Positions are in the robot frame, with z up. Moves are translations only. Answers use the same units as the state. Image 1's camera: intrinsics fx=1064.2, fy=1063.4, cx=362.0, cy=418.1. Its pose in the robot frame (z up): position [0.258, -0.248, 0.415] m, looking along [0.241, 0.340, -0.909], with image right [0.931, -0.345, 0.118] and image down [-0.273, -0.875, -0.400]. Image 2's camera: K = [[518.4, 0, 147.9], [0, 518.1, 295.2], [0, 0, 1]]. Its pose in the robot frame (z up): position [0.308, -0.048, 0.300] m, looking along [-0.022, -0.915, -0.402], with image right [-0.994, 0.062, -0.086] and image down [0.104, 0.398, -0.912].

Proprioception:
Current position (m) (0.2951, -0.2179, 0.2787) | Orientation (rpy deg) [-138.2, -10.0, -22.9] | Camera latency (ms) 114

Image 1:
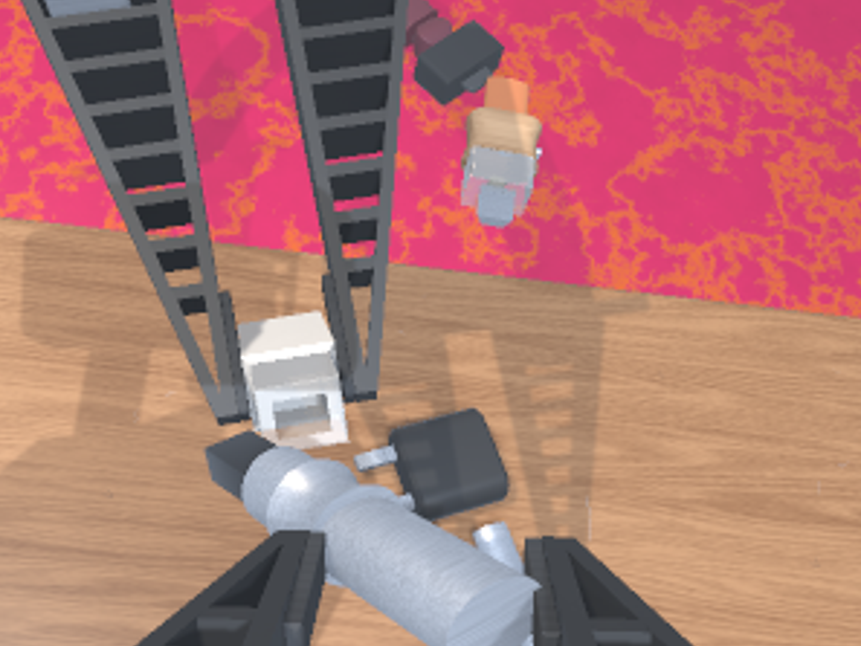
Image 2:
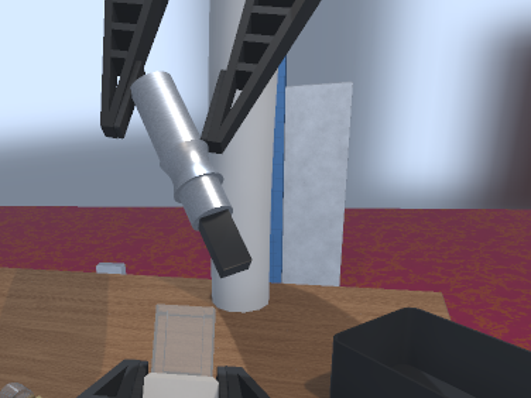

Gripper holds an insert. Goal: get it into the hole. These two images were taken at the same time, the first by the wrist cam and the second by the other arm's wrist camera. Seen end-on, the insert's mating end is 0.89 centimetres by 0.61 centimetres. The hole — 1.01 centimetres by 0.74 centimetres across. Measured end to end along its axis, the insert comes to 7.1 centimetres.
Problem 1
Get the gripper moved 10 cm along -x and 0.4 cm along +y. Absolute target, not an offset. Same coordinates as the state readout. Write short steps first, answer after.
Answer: Now at (0.2951, -0.2179, 0.2787)
Move by (-0.1000, 0.0040, 0.0000)
x: 0.2951 - 0.1000 = 0.1951
y: -0.2179 + 0.0040 = -0.2139
z: 0.2787 + 0.0000 = 0.2787
=> (0.1951, -0.2139, 0.2787)
